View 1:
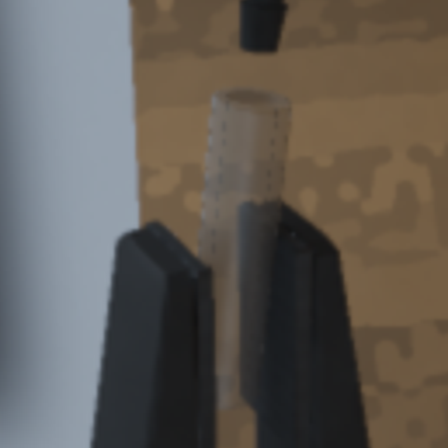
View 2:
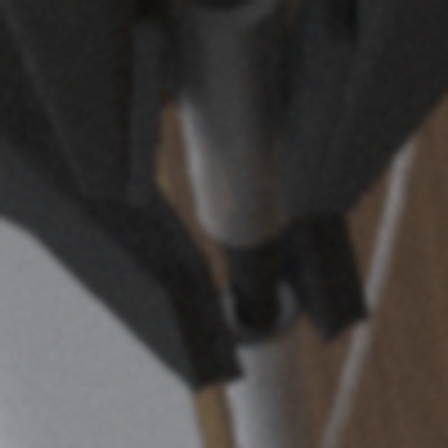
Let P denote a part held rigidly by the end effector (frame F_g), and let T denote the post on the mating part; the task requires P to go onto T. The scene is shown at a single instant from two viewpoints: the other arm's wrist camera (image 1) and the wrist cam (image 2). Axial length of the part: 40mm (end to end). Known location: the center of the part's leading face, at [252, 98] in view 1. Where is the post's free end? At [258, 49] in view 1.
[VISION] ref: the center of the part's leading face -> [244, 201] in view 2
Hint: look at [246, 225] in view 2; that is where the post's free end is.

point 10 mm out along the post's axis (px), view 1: [248, 131]
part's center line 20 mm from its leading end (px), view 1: [236, 253]
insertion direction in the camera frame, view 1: [0.10, -0.90, -0.42]
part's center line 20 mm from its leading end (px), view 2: [235, 101]
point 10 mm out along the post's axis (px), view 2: [241, 181]
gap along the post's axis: 5.9 mm
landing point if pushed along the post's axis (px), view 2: [247, 226]
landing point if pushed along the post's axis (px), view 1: [258, 48]
